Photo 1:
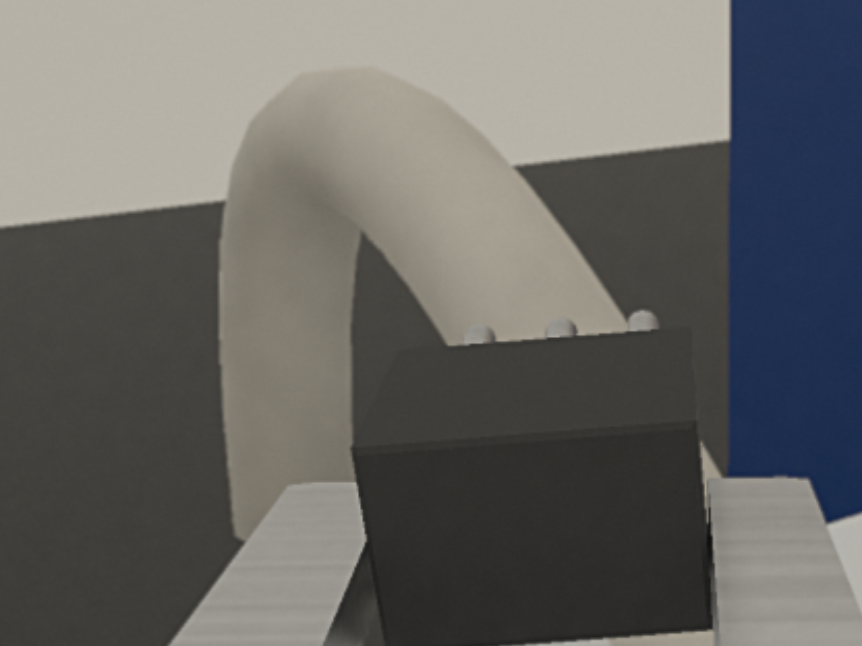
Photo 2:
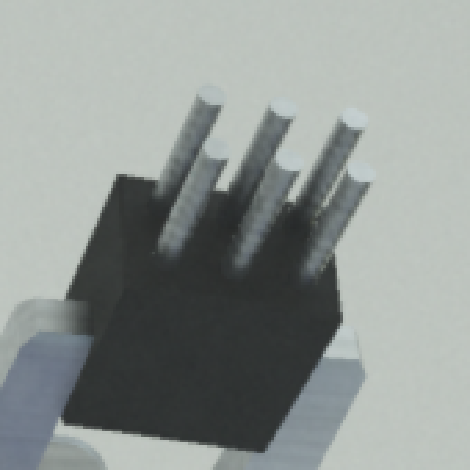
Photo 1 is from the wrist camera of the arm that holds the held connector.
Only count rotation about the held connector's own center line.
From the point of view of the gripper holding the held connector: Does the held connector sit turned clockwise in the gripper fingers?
No
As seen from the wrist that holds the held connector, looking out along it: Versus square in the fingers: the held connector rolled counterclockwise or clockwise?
Counterclockwise
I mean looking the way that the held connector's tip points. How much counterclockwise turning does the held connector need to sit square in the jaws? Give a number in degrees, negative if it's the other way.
-4
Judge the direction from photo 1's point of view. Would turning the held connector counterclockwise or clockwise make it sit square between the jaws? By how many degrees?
Clockwise, 4°
